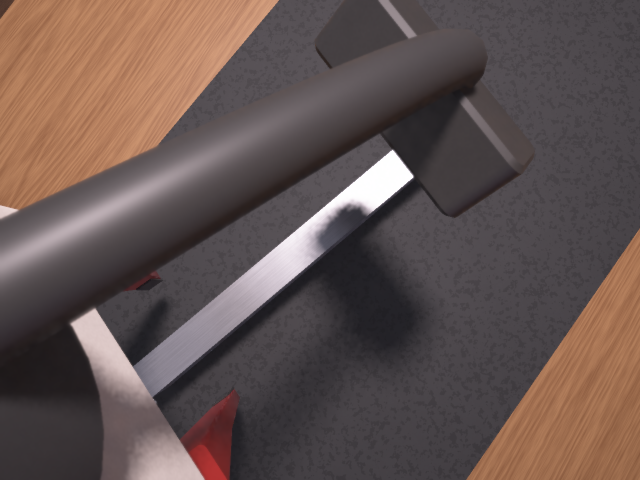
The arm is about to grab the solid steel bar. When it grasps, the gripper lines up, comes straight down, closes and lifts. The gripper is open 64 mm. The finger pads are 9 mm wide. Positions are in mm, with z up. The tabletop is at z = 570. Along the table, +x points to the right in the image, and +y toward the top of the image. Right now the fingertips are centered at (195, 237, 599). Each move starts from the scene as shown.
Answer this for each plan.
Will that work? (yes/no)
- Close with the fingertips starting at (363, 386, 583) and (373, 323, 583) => no
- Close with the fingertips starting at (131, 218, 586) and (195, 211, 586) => no
